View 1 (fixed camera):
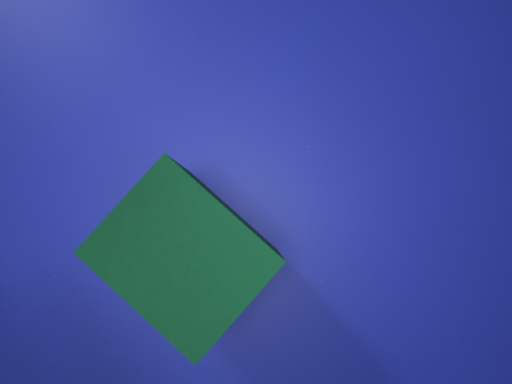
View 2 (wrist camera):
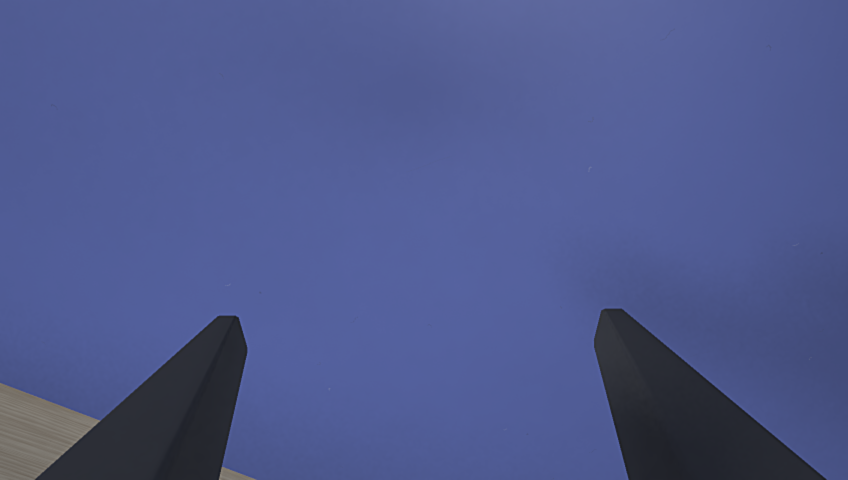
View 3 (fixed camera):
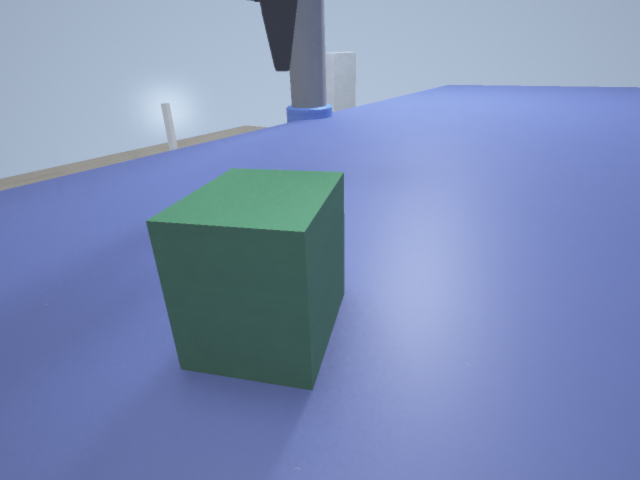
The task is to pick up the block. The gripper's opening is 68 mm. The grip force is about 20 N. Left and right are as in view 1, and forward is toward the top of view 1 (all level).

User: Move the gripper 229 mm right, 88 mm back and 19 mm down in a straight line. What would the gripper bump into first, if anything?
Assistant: Nothing
